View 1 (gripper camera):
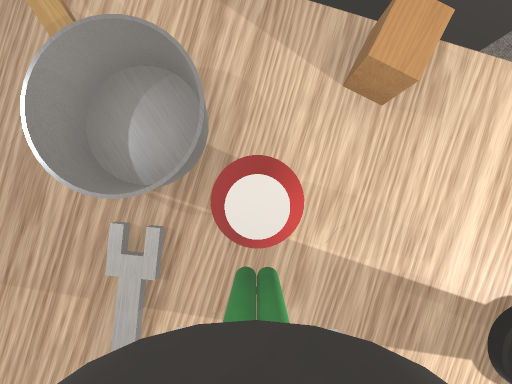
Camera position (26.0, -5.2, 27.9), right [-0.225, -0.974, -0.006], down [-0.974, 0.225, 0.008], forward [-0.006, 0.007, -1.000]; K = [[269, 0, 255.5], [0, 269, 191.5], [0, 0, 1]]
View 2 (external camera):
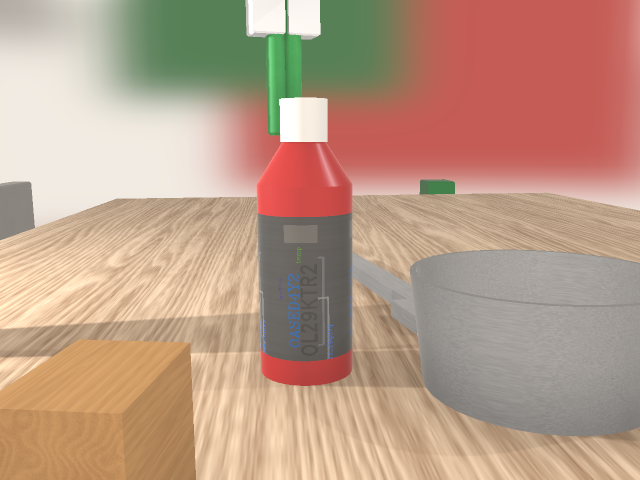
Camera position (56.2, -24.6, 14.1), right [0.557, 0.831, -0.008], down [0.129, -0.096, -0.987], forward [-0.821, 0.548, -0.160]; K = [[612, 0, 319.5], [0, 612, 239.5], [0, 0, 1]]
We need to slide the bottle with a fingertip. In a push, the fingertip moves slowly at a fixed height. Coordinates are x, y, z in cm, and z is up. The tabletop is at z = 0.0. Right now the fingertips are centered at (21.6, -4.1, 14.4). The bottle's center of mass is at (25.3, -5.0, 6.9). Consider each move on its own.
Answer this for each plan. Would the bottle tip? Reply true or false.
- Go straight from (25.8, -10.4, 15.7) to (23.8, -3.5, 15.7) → true
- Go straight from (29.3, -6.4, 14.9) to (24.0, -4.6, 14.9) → true
